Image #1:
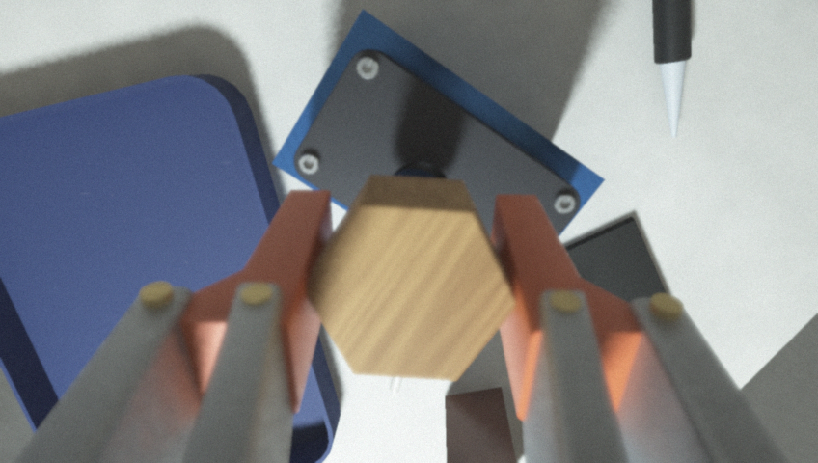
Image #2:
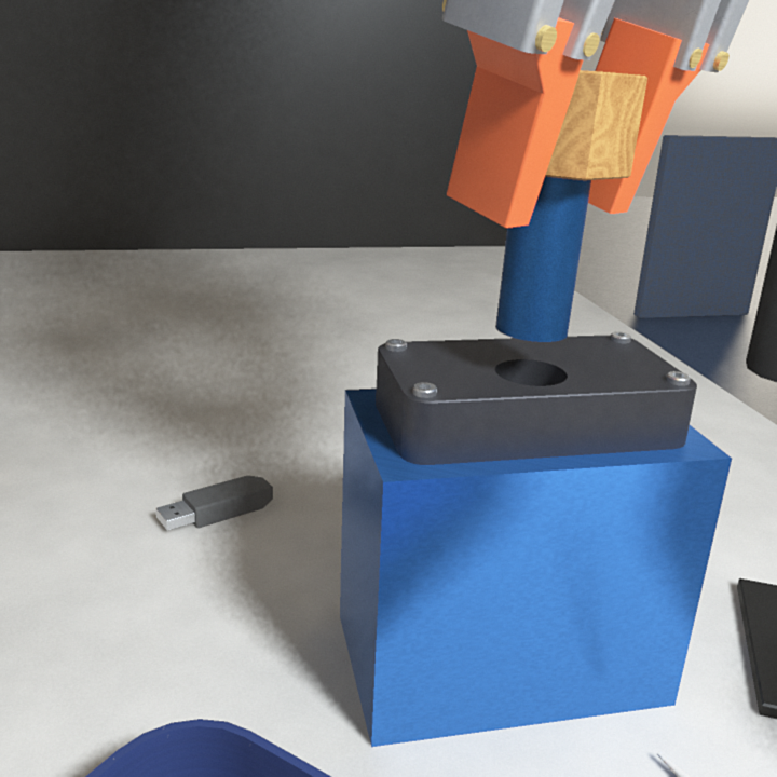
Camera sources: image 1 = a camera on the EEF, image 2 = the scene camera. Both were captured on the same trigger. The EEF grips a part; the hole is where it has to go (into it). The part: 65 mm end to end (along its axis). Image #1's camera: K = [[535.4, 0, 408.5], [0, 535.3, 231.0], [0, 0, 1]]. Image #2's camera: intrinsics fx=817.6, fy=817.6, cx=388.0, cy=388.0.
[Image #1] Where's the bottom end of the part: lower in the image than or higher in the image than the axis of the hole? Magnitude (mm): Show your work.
Tip at [413, 201], hole at [419, 193]
Gap along the axis ≈ 12.2 mm
Pushed straight in, it lands at [414, 191]
Its miss has a component of 1.7 px up in the image
Scale that way ≈ 3.17 px/mm
Offset = 1.7 / 3.17 = 0.5 mm
So: higher, 0.5 mm
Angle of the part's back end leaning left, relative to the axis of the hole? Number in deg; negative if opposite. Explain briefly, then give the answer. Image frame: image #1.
Tip at [413, 201]
50 mm back along its center line: [411, 265]
If it were straight, that would be at [402, 264]
The difference has a component of 8.9 px right
At about 5.06 px/mm, that's 8.9 / 5.06 = 1.8 mm
Its back end leans asin(1.8 / 50) = 2° that way, so its tip points left
So: -2
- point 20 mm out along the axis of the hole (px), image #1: [416, 210]
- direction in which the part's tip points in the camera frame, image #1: [0.01, -0.30, 0.95]
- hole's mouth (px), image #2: [530, 372]
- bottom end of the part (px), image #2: [531, 330]
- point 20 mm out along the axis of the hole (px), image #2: [539, 302]
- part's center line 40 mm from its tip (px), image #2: [552, 177]
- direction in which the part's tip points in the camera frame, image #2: [-0.07, 0.93, 0.37]
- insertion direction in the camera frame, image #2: [-0.04, 0.92, 0.39]
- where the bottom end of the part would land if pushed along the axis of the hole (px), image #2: [526, 372]
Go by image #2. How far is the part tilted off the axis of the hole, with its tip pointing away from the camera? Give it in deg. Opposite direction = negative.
-2
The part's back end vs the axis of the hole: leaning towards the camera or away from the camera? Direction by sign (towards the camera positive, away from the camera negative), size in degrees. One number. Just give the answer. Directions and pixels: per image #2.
-2
